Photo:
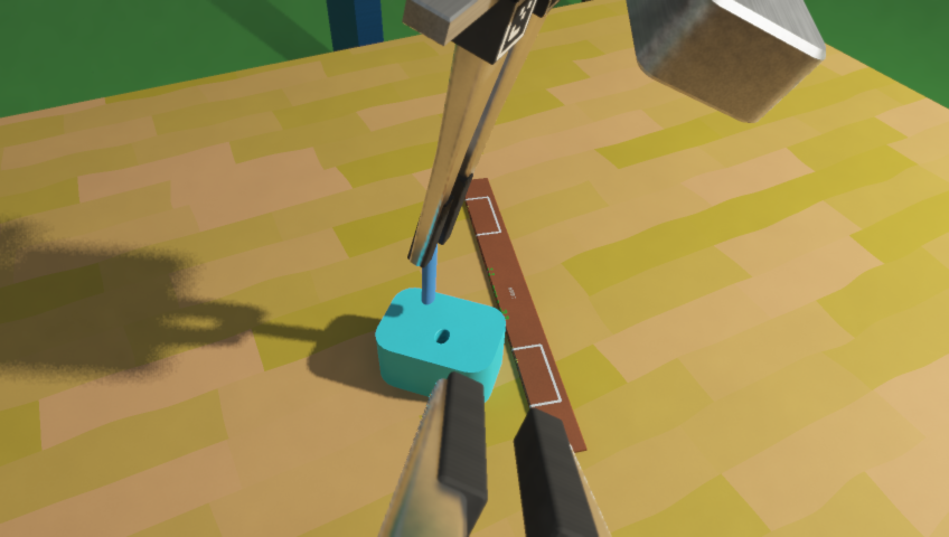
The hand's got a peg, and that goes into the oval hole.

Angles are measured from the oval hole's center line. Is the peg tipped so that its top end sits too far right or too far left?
right

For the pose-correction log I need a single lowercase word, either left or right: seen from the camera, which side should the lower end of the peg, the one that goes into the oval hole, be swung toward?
right

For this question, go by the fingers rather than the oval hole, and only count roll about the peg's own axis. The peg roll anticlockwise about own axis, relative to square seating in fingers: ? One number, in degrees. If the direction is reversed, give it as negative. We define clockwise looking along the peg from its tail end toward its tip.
6

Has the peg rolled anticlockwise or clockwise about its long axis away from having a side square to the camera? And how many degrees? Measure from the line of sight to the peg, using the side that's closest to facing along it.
clockwise, 24°

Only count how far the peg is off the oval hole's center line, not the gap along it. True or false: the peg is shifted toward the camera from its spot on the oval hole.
False

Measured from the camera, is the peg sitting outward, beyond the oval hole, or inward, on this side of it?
Outward
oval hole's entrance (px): (442, 336)
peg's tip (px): (428, 298)
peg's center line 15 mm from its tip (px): (429, 274)
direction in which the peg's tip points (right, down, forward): [-0.08, 0.69, 0.72]
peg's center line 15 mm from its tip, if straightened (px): (427, 273)
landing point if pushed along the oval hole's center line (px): (429, 315)
